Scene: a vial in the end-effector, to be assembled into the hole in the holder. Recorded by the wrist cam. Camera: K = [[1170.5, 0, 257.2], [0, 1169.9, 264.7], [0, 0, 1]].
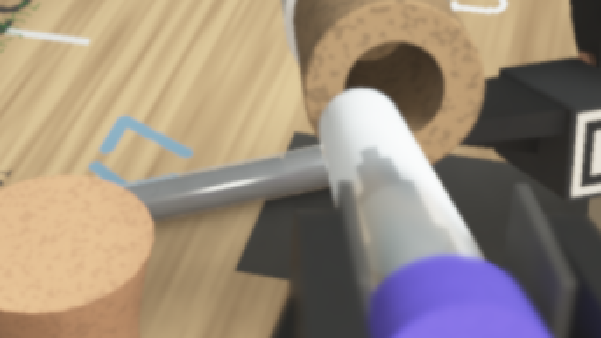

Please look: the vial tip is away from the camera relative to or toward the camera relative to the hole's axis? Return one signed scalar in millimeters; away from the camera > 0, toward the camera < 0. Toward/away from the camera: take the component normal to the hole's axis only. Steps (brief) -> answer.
Tip at [359, 128], hole at [394, 90]
Gap along the axis ≈ 1.5 mm
Pushed straight in, it lands at [358, 125]
Its miss has a component of 21.3 px away from the camera
Scale that way ≈ 6.65 px/mm
Offset = 21.3 / 6.65 = 3.2 mm
Answer: 3.2

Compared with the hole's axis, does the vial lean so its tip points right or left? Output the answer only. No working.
Left

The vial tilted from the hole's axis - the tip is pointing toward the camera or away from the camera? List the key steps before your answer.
If it were straight, the vial would be seen about 21° from end-on
It's seen about 14° from end-on
Its tail end leans 21 - 14 = 7° toward the camera, so its tip points away from the camera
Answer: Away
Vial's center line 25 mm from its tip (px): [377, 173]
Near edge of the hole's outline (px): [380, 43]
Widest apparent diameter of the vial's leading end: 75 px
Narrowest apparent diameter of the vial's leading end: 72 px
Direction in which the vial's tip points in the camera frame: [-0.01, -0.33, 0.94]
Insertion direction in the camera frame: [-0.01, -0.45, 0.90]
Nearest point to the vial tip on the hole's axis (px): [395, 94]
